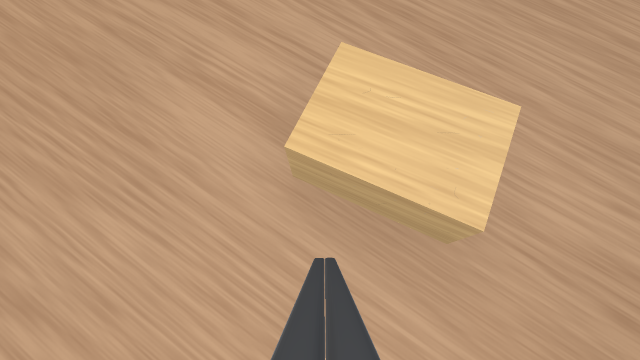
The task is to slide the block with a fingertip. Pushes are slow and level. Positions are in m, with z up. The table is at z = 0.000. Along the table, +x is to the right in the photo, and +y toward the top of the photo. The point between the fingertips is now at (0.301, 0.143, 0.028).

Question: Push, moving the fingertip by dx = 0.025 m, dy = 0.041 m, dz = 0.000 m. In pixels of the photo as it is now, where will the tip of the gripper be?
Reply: (388, 156)

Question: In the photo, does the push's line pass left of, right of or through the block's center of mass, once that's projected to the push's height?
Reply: Through it

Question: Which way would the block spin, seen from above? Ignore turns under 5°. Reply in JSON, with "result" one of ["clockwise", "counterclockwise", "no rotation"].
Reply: {"result": "no rotation"}
